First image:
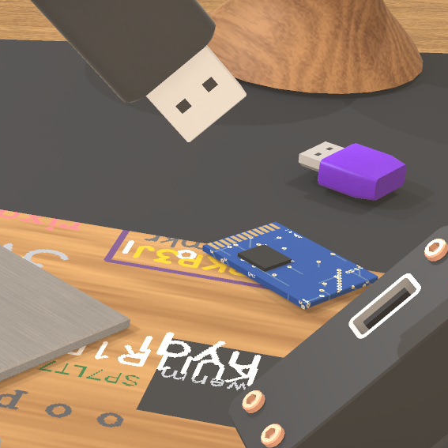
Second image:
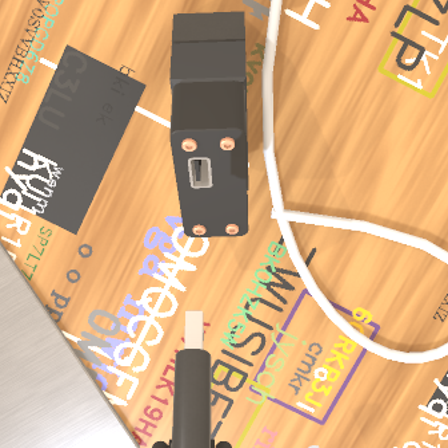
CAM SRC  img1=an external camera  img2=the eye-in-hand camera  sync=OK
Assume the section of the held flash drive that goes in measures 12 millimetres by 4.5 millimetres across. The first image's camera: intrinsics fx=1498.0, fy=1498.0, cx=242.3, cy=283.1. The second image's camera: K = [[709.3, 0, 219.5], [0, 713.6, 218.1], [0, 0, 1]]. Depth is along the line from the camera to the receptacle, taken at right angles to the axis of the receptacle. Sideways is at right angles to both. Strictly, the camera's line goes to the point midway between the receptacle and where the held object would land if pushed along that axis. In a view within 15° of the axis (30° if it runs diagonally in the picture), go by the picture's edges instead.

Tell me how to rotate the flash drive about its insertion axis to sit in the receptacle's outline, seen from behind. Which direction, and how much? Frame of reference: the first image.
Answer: Counterclockwise, 3 degrees
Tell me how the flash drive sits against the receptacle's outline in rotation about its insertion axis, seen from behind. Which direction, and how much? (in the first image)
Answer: Clockwise, 3 degrees
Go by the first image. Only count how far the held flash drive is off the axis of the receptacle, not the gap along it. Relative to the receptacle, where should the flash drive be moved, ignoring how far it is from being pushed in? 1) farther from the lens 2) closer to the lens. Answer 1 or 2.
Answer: 2
